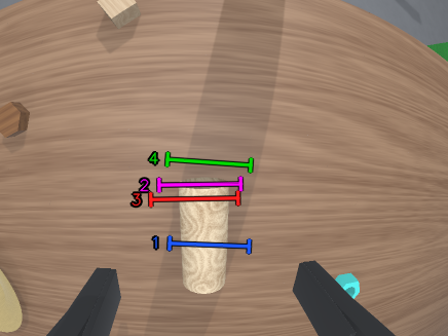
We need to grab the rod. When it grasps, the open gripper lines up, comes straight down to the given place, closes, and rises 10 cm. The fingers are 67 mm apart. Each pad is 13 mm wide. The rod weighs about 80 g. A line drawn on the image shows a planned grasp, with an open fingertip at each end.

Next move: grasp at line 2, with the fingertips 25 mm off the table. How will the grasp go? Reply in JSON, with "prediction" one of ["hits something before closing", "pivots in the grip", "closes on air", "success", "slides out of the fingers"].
{"prediction": "success"}
